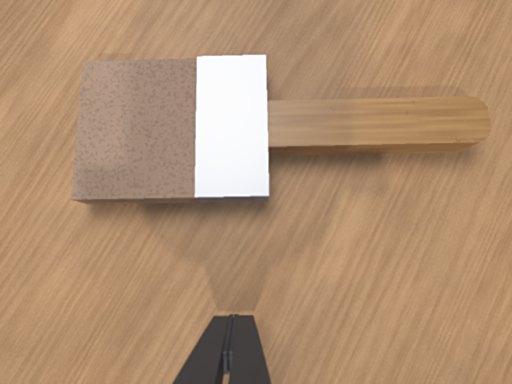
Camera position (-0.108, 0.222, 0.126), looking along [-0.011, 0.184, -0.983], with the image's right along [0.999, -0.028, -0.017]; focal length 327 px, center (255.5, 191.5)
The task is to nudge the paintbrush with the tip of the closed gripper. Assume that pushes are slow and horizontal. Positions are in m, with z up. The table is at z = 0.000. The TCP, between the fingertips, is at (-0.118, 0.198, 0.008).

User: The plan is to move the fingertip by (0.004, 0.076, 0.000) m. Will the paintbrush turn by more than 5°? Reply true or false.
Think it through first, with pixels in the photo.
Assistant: The push goes from (234, 322) to (241, 114).
In the photo, it goes mostly up.
The center of mass is at (241, 129).
The push's line passes through the center of mass.
Pushing up, through the center of mass, slides it with almost no turn.
Answer: false
